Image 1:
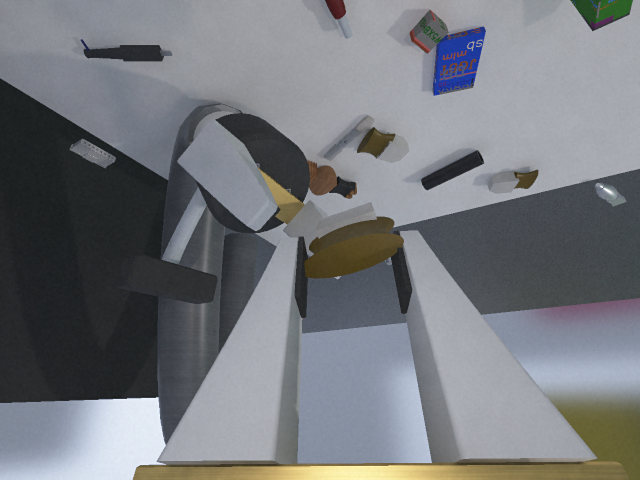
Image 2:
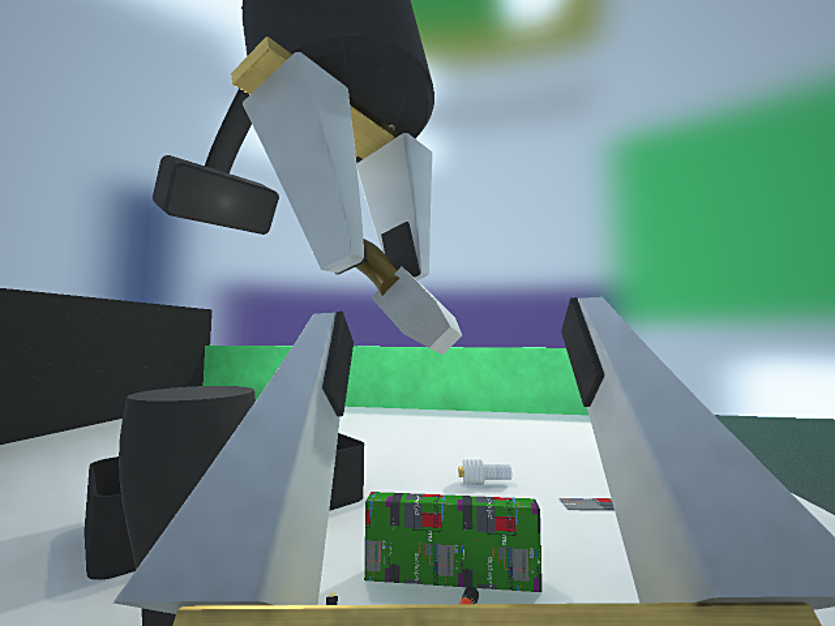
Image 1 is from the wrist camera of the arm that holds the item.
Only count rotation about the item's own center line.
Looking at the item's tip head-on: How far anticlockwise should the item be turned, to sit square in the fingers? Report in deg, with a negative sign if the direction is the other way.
16
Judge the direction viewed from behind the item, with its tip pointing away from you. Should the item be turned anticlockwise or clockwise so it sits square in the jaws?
clockwise
